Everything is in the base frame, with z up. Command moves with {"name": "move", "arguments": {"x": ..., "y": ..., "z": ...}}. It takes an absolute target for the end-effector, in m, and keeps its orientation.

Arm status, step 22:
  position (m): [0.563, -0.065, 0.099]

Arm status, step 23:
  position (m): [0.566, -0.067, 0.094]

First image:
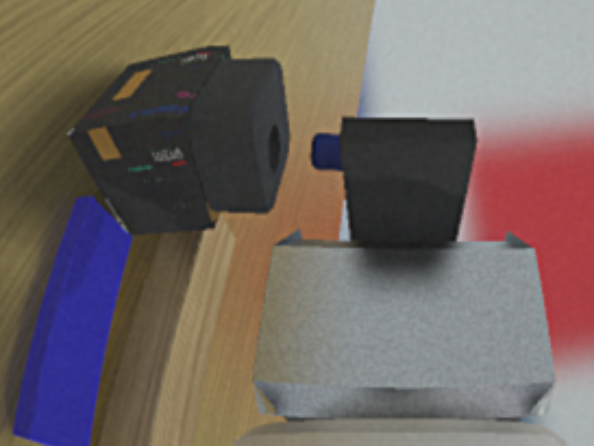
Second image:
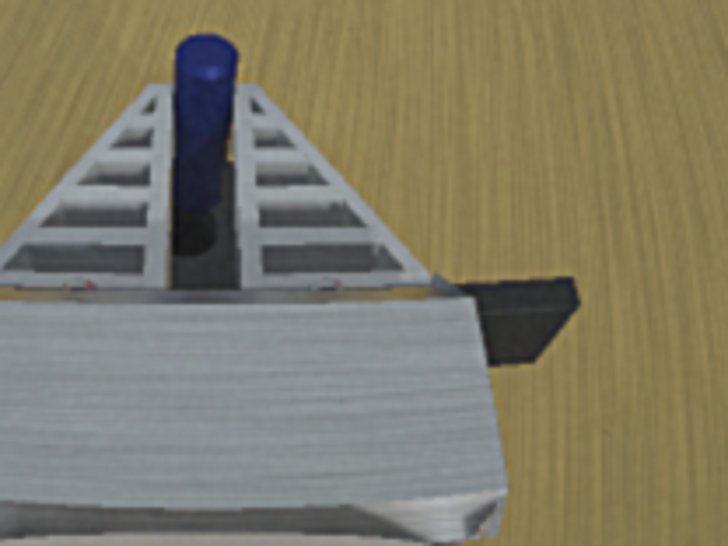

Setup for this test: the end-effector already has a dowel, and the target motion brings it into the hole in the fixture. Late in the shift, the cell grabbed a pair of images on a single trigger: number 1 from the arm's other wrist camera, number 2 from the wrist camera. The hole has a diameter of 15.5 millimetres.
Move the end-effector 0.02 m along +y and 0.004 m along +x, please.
{"name": "move", "arguments": {"x": 0.570, "y": -0.047, "z": 0.094}}
